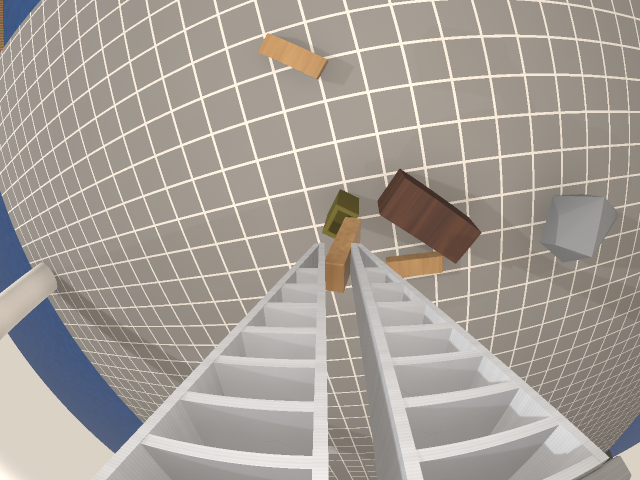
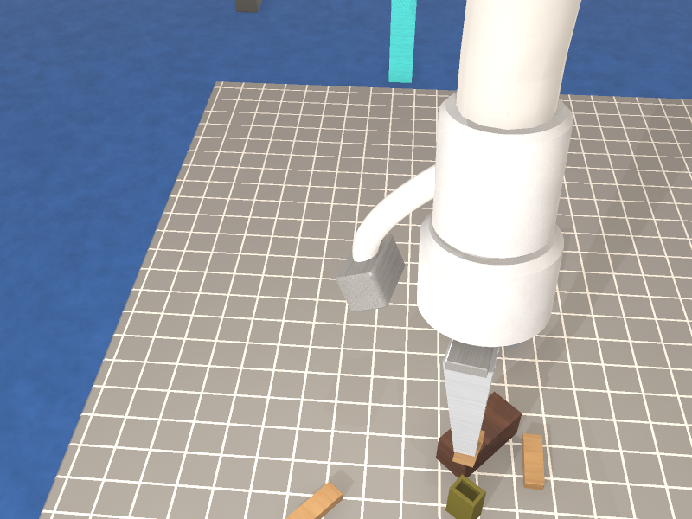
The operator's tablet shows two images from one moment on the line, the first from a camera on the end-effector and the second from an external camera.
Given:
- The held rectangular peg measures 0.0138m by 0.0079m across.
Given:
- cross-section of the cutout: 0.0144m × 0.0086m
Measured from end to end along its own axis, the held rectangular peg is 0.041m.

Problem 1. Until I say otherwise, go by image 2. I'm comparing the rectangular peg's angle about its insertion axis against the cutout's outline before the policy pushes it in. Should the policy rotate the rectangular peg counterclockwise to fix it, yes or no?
No.
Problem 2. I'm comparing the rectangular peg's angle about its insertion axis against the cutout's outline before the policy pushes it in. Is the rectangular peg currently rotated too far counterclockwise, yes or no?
Yes.
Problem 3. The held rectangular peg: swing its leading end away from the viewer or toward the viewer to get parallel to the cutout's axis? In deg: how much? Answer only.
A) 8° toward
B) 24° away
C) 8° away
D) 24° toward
A
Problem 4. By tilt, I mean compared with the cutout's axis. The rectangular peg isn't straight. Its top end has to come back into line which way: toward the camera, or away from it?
away
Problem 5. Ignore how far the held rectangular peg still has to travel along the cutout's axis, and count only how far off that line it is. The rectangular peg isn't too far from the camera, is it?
Yes, it is.
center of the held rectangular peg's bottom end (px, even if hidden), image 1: [353, 229]
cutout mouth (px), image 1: [339, 224]
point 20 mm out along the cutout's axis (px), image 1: [337, 239]
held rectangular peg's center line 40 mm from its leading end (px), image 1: [334, 276]
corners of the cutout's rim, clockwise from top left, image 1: [338, 210], [352, 217], [341, 237], [328, 231]
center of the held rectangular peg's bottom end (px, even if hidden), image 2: [463, 459]
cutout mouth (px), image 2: [467, 489]
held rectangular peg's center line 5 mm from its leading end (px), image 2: [464, 456]
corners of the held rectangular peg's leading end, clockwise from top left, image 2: [455, 451], [474, 457], [472, 466], [453, 460]
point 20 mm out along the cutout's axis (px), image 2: [471, 474]
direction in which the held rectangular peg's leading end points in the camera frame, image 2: [-0.01, 0.60, 0.80]
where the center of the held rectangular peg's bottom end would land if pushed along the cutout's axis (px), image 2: [460, 476]
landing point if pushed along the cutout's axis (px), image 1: [354, 213]
